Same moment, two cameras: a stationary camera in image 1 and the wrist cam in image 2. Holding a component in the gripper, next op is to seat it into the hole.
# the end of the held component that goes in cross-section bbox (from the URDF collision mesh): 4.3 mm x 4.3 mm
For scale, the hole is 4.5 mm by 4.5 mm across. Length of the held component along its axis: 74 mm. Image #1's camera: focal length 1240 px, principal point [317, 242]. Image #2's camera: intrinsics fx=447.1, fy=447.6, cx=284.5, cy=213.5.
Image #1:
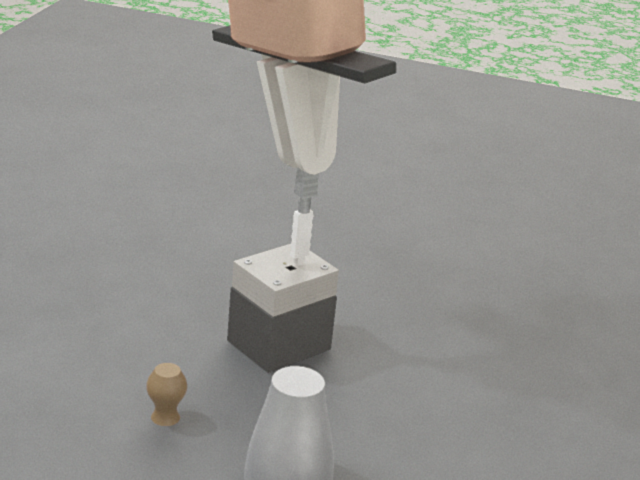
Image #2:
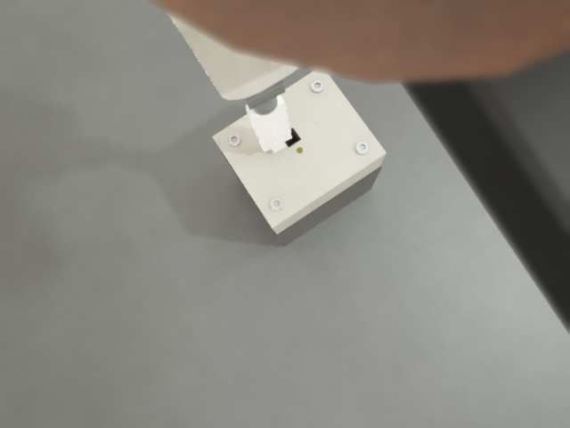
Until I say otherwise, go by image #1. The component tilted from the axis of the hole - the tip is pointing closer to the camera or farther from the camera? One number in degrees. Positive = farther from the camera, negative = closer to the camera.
0

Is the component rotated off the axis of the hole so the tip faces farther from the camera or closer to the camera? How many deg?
0°

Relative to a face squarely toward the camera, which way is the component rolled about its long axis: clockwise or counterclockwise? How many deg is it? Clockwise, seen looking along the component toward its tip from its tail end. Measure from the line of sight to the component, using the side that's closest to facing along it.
Can't tell exactly from this view: somewhere between 8° clockwise and 50° counterclockwise. I'd look again from closer, or from another side.

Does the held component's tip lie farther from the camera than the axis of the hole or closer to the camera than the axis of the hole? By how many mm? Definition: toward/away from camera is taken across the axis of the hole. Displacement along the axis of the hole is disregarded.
3.3 mm farther

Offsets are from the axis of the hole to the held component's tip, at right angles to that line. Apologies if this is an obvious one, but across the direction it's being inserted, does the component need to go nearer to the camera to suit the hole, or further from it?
nearer

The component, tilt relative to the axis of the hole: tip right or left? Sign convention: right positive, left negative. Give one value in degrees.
0

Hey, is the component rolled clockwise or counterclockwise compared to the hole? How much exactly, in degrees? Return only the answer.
6° clockwise
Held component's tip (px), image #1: [298, 263]
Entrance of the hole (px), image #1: [290, 267]
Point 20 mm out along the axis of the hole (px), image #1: [293, 234]
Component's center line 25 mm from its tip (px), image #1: [302, 222]
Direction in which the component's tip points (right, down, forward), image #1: [-0.09, 0.88, 0.47]
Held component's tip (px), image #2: [276, 144]
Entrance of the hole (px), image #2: [290, 137]
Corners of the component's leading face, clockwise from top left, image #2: [267, 141], [279, 135], [285, 147], [273, 153]
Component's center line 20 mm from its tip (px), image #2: [269, 120]
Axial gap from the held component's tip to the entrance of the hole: 1.4 mm
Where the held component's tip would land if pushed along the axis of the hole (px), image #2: [277, 145]
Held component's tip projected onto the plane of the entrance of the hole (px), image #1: [298, 265]

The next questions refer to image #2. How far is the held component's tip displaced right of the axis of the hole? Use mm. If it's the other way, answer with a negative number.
-4.9
